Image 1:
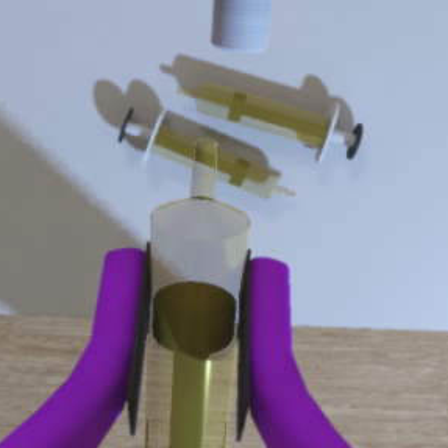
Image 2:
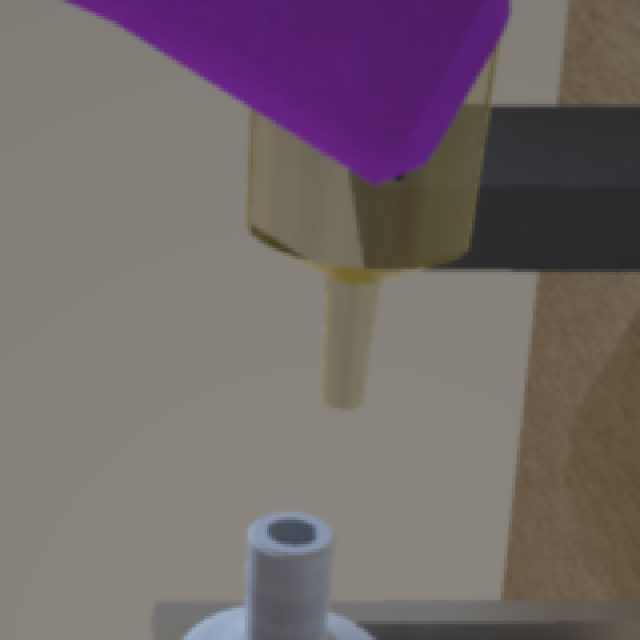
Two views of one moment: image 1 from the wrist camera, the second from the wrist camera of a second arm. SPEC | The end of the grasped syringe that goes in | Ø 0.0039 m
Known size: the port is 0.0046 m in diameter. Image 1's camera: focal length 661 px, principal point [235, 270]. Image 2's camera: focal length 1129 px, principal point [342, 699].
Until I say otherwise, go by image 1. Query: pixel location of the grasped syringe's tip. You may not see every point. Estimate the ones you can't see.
[206, 140]
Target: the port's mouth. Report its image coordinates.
[238, 47]
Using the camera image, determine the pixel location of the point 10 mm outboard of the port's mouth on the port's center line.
[232, 120]
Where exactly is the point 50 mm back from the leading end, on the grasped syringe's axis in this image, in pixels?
[188, 404]
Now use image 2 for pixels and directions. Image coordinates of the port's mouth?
[292, 532]
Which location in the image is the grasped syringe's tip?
[342, 400]
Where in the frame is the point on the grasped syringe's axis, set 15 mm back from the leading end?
[361, 195]
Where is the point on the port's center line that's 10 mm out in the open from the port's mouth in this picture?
[299, 426]
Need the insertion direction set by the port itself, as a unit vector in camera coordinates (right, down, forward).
[-0.09, 0.77, 0.63]
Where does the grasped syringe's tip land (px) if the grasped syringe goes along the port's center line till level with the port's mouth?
[327, 556]
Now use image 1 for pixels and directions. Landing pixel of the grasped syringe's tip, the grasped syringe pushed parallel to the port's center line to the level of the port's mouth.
[213, 41]
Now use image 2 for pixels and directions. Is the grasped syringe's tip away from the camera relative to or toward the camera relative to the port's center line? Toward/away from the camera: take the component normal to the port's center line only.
toward
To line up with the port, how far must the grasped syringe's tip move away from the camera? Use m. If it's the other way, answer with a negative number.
0.003
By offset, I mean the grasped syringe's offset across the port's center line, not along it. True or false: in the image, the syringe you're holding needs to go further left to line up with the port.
True
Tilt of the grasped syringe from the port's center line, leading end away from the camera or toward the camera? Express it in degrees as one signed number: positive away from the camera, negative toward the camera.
0
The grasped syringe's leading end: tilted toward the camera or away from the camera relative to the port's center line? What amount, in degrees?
0°
